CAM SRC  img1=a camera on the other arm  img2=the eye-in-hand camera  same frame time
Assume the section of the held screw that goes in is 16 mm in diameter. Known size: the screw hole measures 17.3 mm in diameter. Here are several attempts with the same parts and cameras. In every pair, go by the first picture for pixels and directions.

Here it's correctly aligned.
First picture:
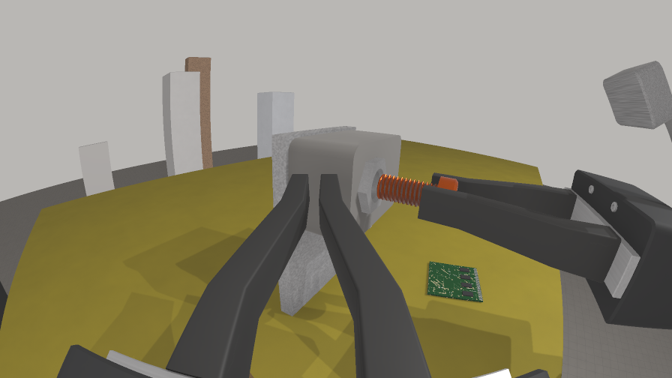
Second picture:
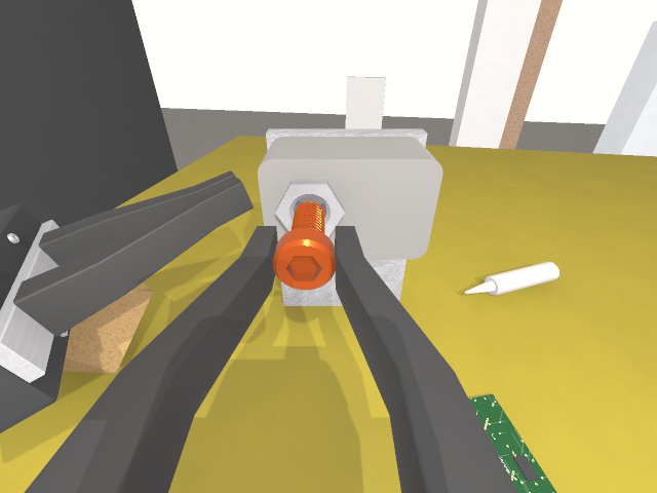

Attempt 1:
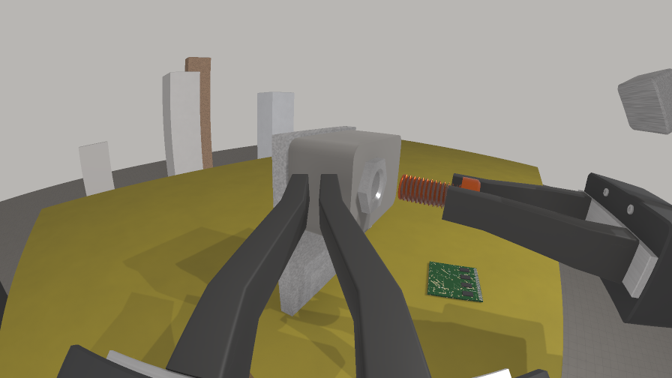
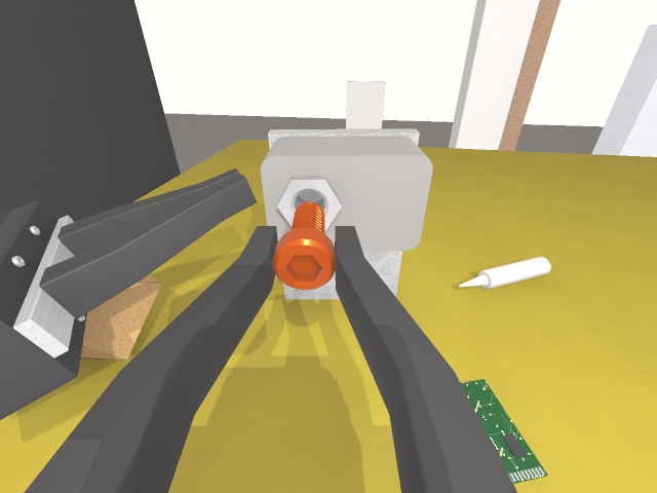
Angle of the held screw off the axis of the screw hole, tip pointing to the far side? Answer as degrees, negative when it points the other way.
0

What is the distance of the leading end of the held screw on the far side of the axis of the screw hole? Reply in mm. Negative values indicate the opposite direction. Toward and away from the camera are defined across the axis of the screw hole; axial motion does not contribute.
0

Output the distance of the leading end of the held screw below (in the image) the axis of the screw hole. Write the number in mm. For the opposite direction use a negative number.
-2

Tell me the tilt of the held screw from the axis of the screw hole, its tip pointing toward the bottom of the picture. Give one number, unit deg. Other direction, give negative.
0
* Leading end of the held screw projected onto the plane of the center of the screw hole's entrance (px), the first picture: [378, 182]

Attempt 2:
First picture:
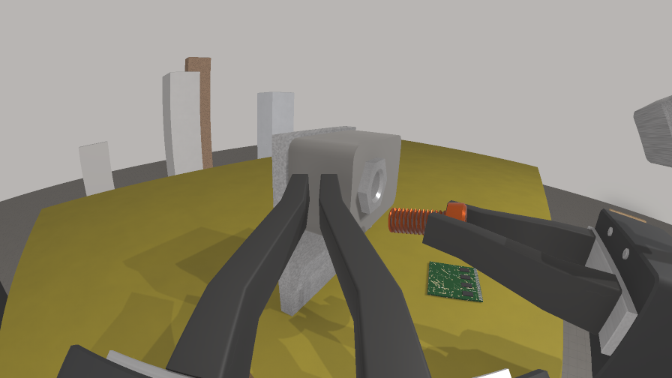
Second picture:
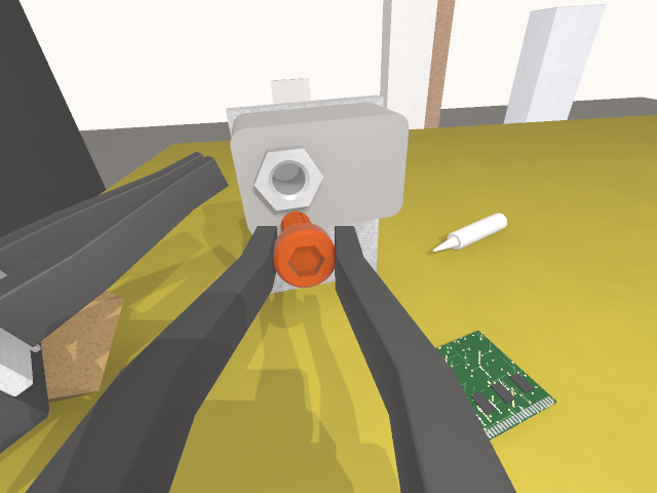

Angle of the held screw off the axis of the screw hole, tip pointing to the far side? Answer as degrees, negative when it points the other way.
+5

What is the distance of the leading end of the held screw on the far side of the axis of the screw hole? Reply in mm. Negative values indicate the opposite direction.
+7

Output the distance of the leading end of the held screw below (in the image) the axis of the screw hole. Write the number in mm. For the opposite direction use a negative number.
+19

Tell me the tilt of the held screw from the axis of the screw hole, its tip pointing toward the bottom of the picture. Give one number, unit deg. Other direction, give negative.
+9
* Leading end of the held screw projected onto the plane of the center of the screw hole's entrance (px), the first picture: [374, 215]

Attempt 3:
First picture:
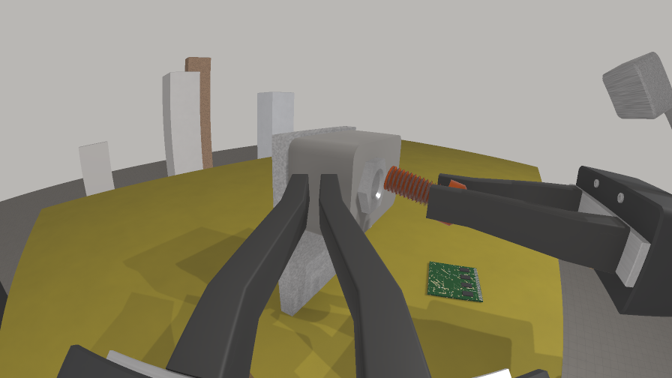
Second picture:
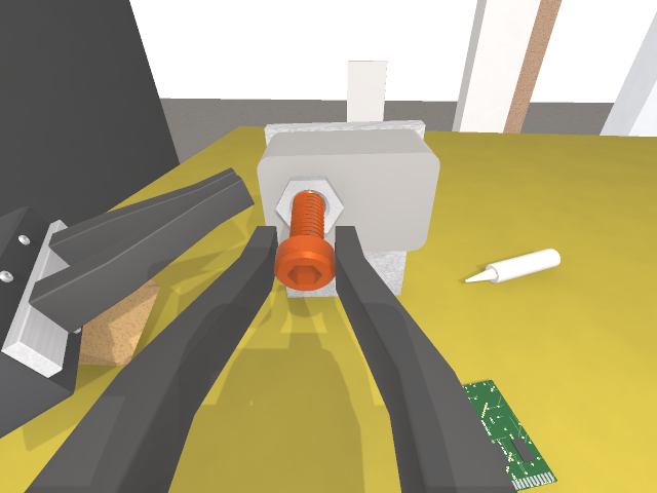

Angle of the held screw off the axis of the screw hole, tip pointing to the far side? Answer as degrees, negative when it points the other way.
-4

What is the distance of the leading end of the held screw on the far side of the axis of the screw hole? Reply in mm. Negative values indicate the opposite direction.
-2

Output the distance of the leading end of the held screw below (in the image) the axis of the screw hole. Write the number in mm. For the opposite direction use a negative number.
-6

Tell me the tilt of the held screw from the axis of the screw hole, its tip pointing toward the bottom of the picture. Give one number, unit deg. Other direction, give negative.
-11
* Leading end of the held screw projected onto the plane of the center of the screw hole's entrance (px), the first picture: [378, 175]
